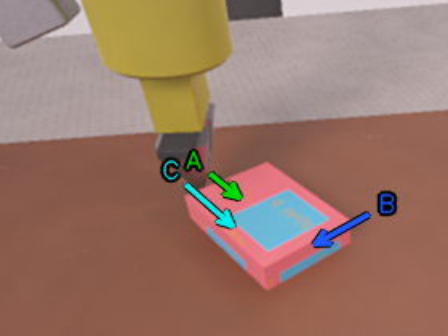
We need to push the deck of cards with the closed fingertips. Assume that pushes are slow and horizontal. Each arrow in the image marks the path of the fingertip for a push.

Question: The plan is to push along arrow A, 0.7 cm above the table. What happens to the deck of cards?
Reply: It slides along with almost no turn.
